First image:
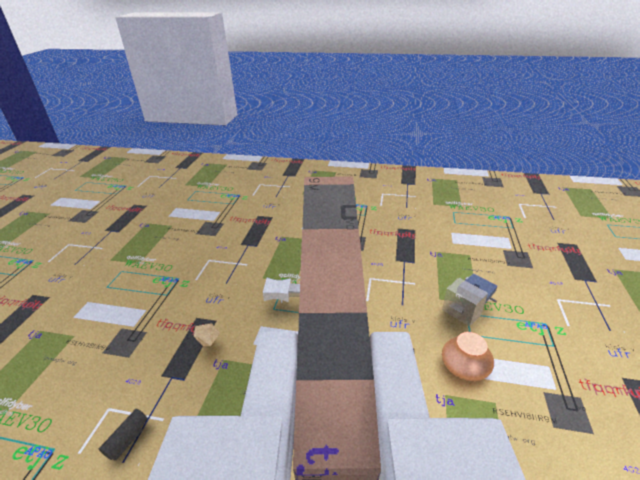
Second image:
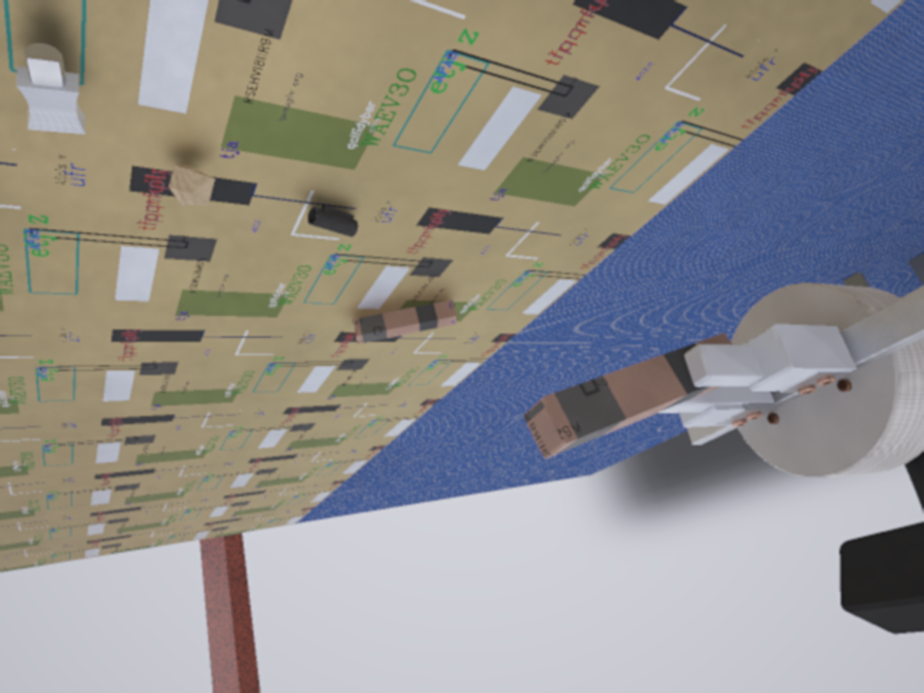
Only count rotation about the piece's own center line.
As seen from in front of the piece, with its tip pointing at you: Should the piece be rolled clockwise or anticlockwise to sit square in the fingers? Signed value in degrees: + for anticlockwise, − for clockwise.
-1
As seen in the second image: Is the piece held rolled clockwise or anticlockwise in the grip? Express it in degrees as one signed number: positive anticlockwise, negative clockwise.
1
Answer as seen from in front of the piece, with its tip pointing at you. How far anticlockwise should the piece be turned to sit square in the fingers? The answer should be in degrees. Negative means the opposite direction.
-1
